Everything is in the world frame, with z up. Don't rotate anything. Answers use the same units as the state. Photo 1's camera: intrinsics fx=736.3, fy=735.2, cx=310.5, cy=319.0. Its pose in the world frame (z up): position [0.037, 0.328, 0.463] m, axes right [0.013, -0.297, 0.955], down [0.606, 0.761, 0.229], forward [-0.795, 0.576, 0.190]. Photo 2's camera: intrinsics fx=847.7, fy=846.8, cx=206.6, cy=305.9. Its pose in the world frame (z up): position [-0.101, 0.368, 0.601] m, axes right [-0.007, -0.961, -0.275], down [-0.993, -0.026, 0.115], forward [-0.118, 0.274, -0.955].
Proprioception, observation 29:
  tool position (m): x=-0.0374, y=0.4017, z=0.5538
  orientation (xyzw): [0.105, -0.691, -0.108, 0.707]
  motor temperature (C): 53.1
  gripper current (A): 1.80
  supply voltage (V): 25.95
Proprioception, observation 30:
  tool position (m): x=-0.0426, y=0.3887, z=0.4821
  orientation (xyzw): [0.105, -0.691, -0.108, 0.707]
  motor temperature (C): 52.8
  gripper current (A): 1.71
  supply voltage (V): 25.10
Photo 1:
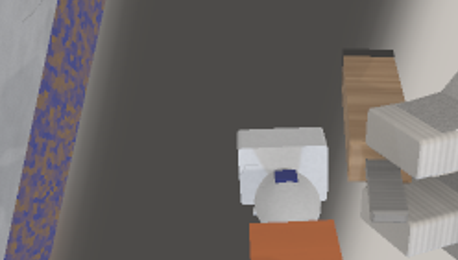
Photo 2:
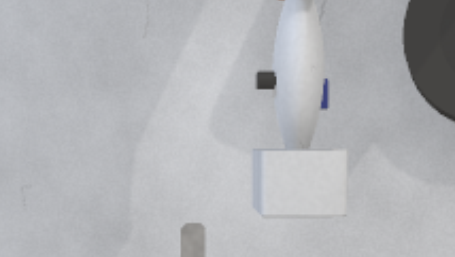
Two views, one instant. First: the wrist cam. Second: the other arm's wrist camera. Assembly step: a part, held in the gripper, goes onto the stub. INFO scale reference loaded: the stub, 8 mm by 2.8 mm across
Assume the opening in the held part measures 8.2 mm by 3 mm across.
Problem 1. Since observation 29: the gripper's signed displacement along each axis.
x=-0.0052, y=-0.0130, z=-0.0717
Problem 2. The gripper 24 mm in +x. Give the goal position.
x=-0.0186, y=0.3887, z=0.4821
